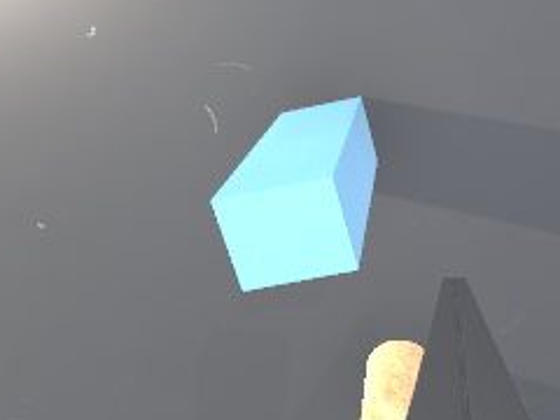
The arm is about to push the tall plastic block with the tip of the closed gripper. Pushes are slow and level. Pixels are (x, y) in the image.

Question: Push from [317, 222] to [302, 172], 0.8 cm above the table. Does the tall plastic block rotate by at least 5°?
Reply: Yes.

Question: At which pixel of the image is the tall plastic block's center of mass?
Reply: [312, 176]

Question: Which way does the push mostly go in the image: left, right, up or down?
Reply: up
